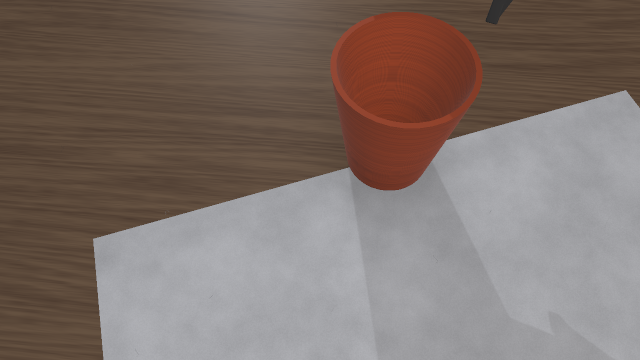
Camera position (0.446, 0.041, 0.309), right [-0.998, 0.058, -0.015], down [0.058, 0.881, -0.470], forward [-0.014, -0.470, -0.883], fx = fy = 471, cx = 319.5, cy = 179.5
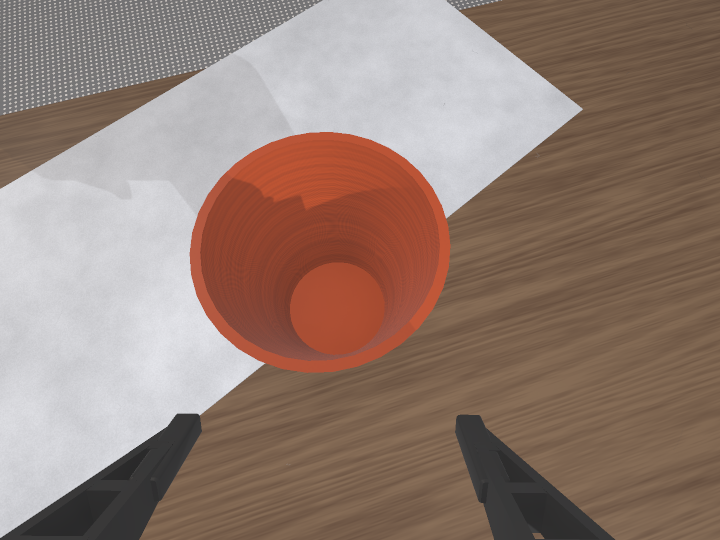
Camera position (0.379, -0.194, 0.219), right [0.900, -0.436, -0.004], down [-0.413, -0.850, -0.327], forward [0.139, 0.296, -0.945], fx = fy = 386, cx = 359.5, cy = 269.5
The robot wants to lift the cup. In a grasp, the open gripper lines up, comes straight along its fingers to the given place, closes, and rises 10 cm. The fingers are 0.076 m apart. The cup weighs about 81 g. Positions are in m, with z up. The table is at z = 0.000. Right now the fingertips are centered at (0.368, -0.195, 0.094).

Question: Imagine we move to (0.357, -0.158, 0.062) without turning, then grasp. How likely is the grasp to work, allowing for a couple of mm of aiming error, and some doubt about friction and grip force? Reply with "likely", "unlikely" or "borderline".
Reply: unlikely

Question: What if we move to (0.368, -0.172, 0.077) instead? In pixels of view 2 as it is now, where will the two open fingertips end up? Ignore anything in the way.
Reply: (200, 359) and (411, 359)

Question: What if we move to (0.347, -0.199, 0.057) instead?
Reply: (191, 454) and (391, 455)

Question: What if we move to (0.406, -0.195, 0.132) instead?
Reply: (302, 348) and (646, 350)

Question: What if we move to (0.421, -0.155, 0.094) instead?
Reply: (312, 241) and (530, 242)

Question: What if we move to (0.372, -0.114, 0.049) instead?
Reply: (194, 248) and (354, 248)

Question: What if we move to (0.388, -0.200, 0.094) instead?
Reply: (269, 408) and (521, 409)

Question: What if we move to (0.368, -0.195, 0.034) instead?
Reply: (254, 416) and (424, 417)

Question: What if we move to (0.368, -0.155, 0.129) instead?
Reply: (96, 273) and (405, 274)
